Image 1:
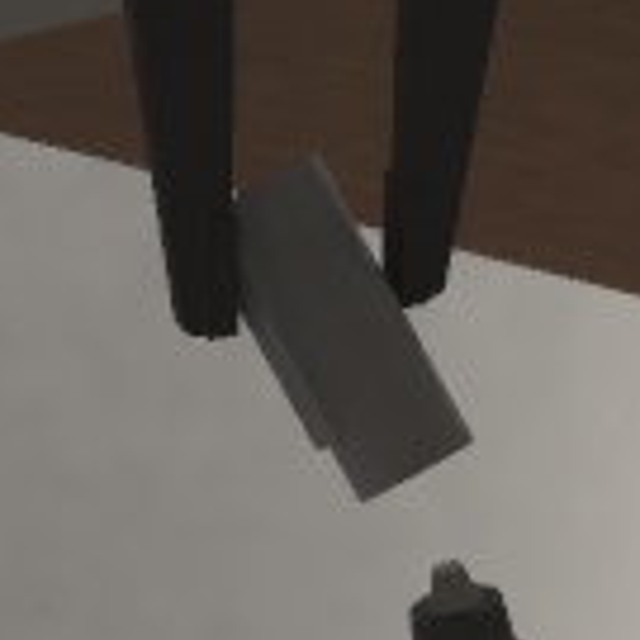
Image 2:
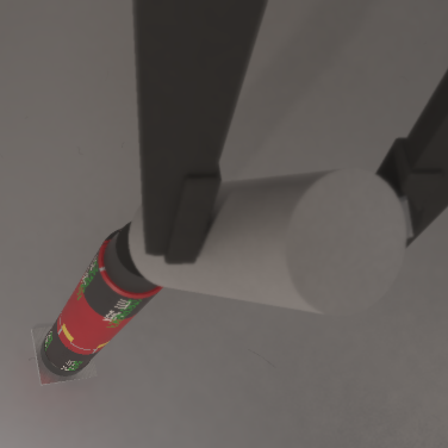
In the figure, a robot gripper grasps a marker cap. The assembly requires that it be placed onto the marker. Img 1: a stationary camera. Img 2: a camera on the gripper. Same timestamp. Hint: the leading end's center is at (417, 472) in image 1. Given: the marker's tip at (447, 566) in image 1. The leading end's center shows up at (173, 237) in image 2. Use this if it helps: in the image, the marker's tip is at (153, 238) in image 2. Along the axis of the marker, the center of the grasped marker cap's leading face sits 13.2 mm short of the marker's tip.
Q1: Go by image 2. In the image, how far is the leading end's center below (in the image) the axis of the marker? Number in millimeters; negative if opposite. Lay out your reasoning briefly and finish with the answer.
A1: Leading end at (173, 237), marker at (153, 238)
Gap along the axis ≈ 13.2 mm
Pushed straight on, it lands at (153, 261)
Its miss has a component of 22.9 px toward the bottom of the picture
Scale that way ≈ 4.54 px/mm
Offset = 22.9 / 4.54 = 5.0 mm
Final answer: 5.0
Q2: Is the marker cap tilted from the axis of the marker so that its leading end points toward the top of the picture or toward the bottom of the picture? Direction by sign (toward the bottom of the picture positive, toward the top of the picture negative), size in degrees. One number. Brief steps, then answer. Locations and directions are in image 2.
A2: Leading end at (173, 237)
30 mm back along its center line: (269, 241)
If it were straight, that would be at (235, 164)
The difference has a component of 67.4 px toward the bottom of the picture
At about 6.23 px/mm, that's 67.4 / 6.23 = 10.8 mm
Its back end leans asin(10.8 / 30) = 21° that way, so its leading end points toward the top of the picture
Final answer: -21
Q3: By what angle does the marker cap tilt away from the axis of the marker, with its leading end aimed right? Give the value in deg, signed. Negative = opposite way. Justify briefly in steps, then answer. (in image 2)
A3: Leading end at (173, 237)
30 mm back along its center line: (269, 241)
If it were straight, that would be at (235, 164)
The difference has a component of 36.0 px right
At about 6.37 px/mm, that's 36.0 / 6.37 = 5.7 mm
Its back end leans asin(5.7 / 30) = 11° that way, so its leading end points left
Final answer: -11
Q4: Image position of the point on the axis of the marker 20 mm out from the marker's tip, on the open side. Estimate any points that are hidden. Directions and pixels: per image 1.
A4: (419, 437)
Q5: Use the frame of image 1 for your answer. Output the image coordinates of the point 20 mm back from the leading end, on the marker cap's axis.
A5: (349, 349)
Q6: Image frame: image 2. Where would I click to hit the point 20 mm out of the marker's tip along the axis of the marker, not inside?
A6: (185, 198)
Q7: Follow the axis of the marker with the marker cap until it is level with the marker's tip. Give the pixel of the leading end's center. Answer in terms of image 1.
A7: (436, 556)
